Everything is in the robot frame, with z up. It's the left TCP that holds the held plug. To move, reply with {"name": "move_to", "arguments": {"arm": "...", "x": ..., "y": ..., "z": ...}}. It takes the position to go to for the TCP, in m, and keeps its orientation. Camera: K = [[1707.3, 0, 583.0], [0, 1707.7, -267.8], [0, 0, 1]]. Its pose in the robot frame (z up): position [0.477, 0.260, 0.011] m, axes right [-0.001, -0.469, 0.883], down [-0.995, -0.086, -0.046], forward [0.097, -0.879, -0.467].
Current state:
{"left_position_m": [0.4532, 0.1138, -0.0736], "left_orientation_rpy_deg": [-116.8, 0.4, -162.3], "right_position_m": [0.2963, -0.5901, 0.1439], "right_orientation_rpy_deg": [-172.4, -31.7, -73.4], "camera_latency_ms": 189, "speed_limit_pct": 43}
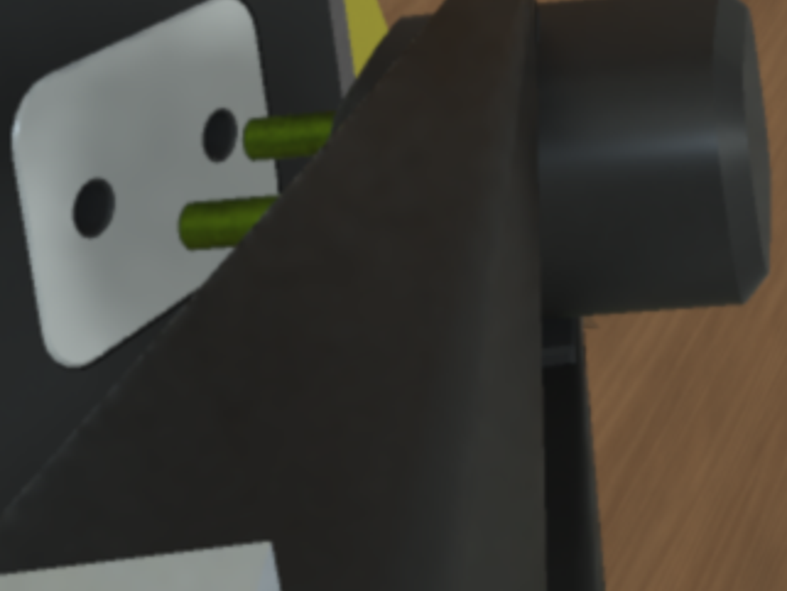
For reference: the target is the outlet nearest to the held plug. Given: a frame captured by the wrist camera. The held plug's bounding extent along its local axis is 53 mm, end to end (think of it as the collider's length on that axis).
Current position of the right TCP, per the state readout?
[0.2963, -0.5901, 0.1439]
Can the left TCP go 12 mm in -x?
{"name": "move_to", "arguments": {"arm": "left", "x": 0.4412, "y": 0.1138, "z": -0.0736}}
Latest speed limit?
43%
